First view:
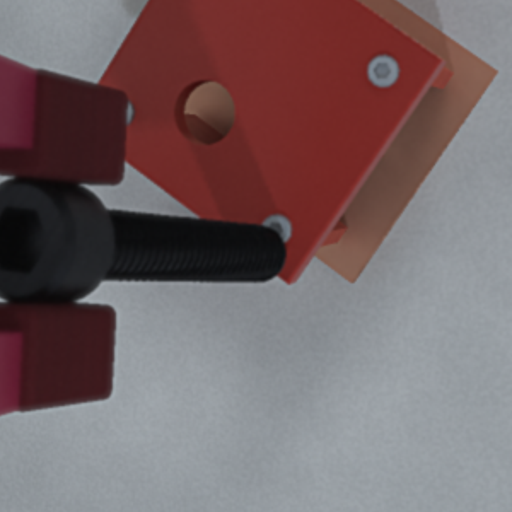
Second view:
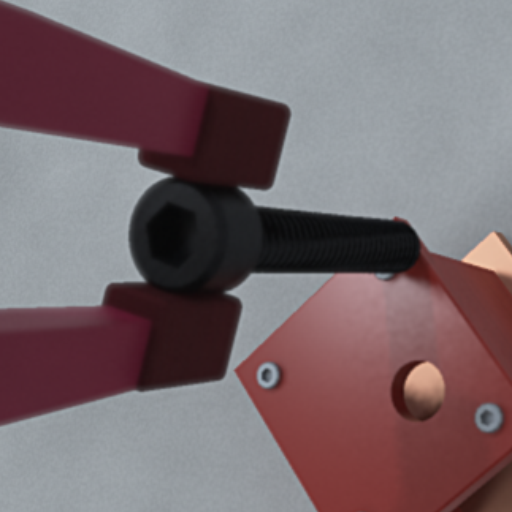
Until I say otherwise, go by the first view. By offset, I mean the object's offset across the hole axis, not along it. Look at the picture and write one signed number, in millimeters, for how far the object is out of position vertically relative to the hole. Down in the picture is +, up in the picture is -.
+19.7 mm

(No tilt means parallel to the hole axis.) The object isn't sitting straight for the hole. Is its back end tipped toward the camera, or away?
Away

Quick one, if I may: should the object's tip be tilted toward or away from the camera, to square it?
Away

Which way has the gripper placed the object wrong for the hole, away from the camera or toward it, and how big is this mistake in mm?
Toward the camera, 7.5 mm.

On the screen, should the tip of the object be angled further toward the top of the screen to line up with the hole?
Yes

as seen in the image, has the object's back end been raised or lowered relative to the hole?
it's been raised.
